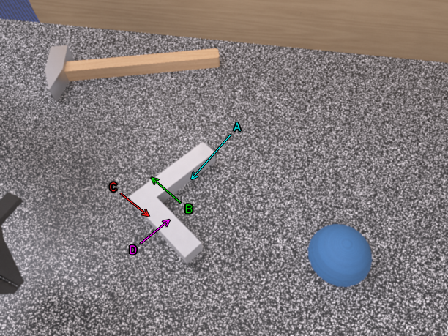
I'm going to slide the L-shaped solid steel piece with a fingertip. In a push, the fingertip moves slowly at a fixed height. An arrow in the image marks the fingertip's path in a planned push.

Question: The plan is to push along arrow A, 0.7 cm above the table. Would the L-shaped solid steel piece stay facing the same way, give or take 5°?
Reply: Yes.
